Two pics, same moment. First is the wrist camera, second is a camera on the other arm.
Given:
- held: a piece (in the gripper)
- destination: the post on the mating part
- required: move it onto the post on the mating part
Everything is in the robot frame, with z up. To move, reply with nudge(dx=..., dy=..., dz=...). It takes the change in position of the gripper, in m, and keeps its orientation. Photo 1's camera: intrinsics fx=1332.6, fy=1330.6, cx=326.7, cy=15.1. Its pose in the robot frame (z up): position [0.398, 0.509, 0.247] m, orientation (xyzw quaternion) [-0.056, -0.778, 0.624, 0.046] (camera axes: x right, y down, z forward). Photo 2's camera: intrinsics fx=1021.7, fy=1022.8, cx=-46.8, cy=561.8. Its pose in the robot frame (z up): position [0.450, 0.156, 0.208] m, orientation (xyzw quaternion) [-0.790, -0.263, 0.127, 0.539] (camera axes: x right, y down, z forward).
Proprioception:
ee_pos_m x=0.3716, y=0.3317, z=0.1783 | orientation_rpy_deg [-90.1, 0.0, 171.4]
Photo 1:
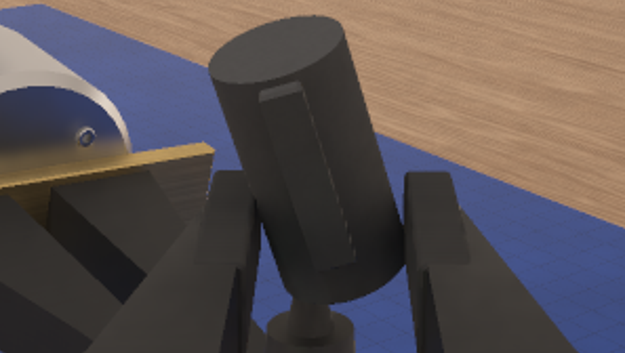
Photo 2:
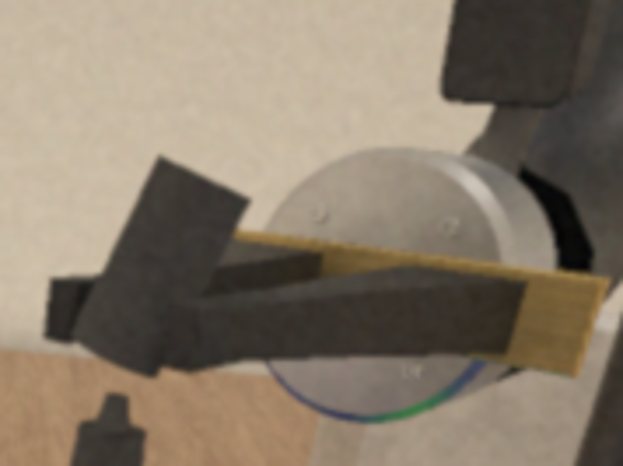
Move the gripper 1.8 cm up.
nudge(dx=0.0000, dy=0.0000, dz=0.0180)
